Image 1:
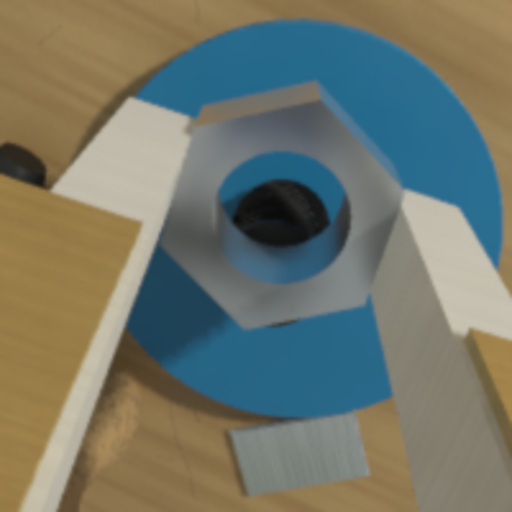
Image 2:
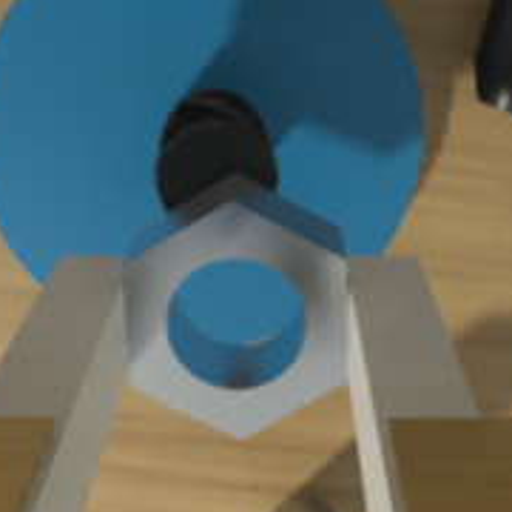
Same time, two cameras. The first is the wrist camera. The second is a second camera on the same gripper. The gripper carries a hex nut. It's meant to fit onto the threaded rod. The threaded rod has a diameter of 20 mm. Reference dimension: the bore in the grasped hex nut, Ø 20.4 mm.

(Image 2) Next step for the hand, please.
Swing the hex nut's back end 4° right, pivoting on its leading end. Move the hex nut 2.2 mm left and 16.4 mm to the near side. Then slide it straight on.
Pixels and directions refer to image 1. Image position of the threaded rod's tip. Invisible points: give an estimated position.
[270, 275]
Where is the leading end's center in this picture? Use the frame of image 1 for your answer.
[281, 187]
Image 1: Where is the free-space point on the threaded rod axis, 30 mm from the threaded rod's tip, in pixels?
[254, 346]
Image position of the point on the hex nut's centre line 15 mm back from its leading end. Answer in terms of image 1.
[281, 214]
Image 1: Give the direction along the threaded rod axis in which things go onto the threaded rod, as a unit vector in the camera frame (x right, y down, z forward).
[0.06, -0.26, 0.96]
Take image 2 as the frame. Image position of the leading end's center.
[239, 285]
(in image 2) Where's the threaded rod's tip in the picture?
[216, 181]
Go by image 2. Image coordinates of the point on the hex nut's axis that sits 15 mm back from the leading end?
[236, 320]
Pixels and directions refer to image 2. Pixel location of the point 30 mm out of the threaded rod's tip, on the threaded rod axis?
[220, 238]
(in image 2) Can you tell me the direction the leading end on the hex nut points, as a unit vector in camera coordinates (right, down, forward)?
[0.00, -0.33, 0.94]
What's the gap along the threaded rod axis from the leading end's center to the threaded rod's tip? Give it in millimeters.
3.2 mm
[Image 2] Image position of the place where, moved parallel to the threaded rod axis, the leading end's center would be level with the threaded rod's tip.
[239, 279]
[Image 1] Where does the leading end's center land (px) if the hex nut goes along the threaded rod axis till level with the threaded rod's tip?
[282, 182]
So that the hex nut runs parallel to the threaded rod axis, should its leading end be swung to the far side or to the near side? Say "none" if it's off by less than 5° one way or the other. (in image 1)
none
